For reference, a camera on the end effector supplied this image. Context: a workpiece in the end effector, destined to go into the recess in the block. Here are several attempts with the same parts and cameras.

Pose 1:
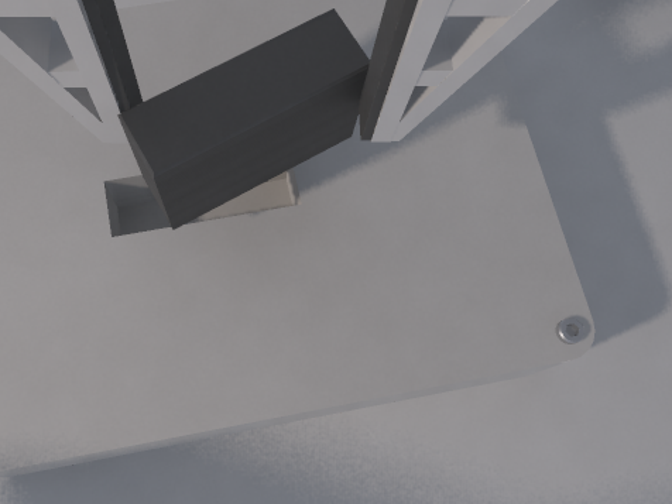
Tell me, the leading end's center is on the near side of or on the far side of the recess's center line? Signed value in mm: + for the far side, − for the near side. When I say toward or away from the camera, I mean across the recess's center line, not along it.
0.9
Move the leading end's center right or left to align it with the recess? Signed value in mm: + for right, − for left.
-9.8
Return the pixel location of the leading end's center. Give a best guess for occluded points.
(248, 158)

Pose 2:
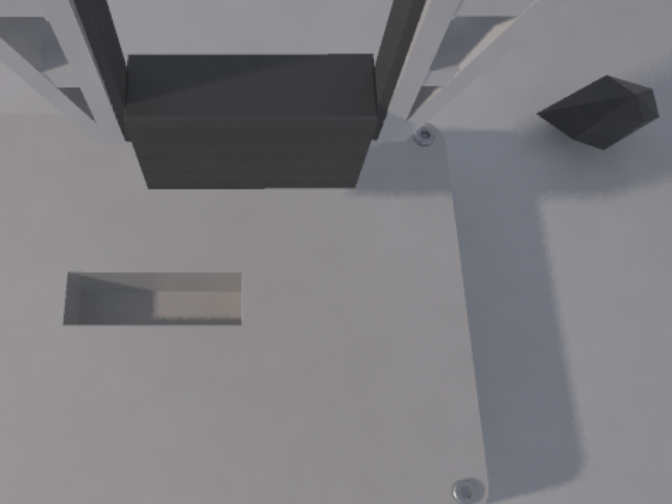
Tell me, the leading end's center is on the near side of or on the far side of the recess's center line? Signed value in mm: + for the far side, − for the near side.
14.6
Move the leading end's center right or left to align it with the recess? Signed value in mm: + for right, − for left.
-23.3
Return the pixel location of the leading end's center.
(251, 161)

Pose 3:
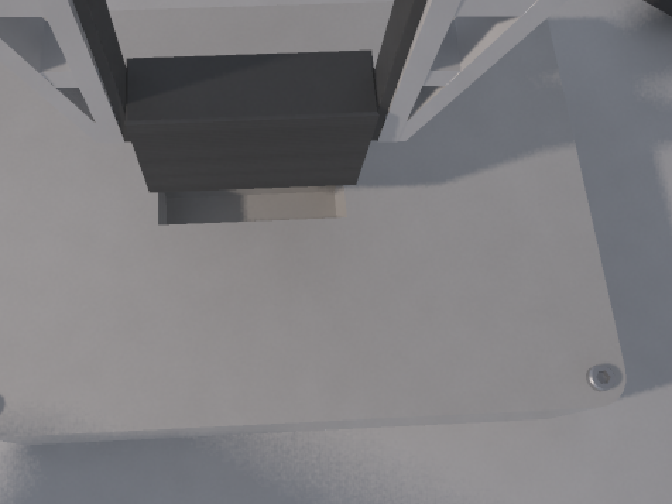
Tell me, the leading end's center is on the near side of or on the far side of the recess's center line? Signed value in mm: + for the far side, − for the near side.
0.1
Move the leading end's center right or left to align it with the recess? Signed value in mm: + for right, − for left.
-0.1
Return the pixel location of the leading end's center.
(251, 161)

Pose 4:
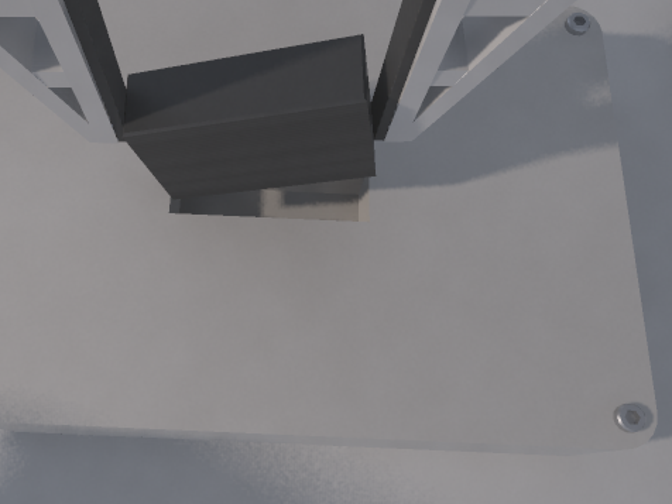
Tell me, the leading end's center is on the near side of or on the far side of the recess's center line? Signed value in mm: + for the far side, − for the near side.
2.2
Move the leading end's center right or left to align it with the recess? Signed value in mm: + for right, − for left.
0.2
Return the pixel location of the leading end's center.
(270, 161)

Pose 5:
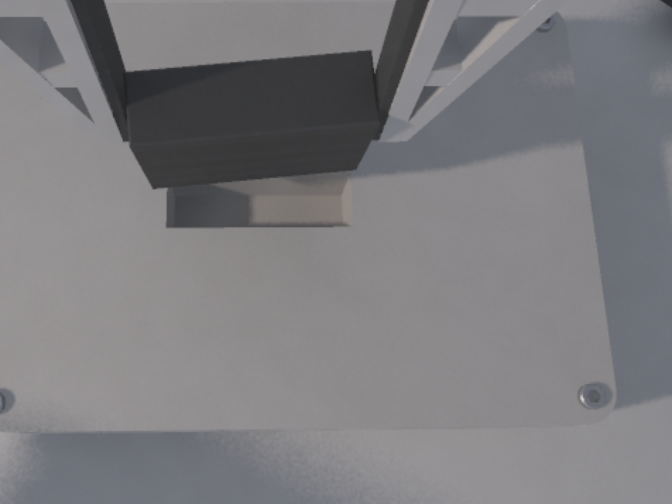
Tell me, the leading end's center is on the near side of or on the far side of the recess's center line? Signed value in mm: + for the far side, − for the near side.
3.9
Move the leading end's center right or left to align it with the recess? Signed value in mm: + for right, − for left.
1.6
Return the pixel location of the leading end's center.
(251, 149)

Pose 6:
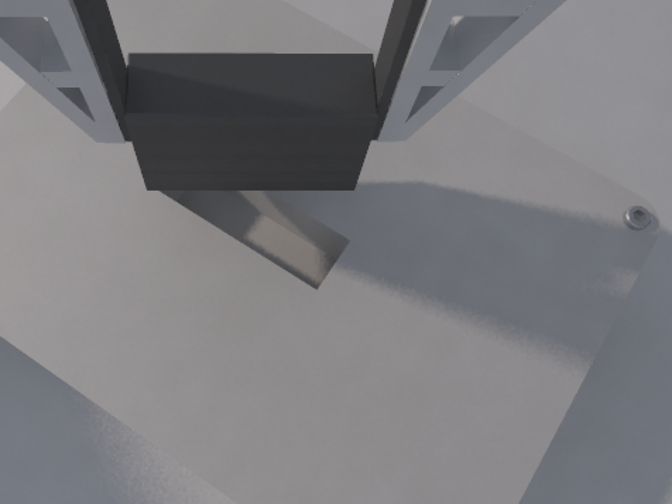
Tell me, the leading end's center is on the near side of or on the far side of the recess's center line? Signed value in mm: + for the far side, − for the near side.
5.5
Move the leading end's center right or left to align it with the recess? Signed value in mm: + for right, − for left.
0.0
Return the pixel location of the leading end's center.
(250, 164)

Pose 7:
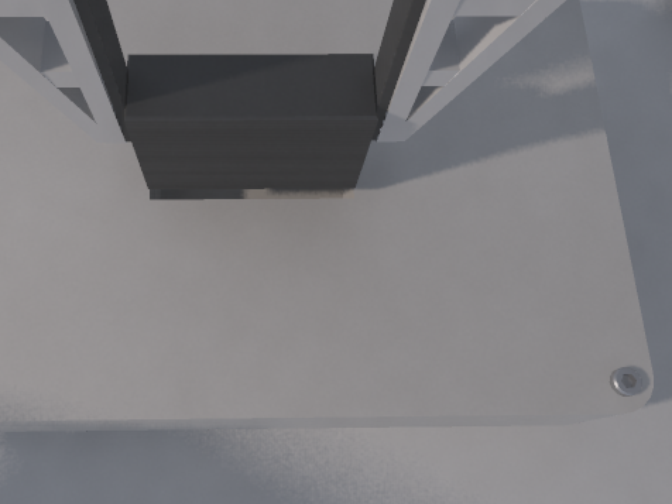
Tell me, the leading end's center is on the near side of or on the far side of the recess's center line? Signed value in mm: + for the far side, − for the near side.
0.0
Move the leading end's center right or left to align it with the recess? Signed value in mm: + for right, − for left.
0.0
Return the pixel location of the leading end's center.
(251, 161)

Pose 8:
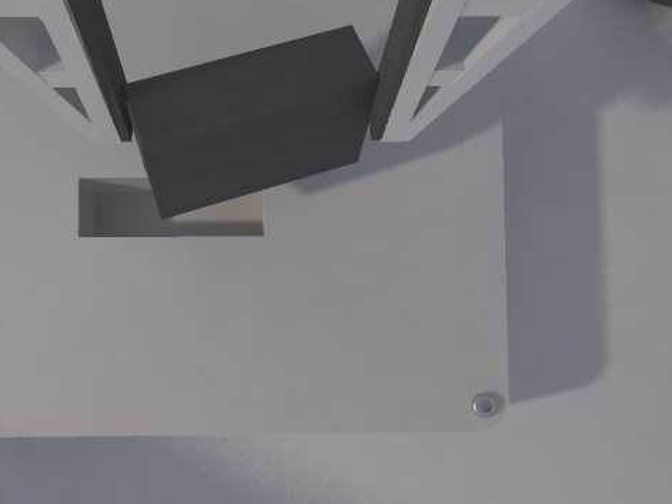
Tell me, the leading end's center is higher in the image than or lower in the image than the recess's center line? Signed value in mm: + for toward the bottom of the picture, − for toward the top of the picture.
-4.8
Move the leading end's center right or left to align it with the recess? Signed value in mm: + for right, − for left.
-16.8
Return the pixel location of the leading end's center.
(251, 165)
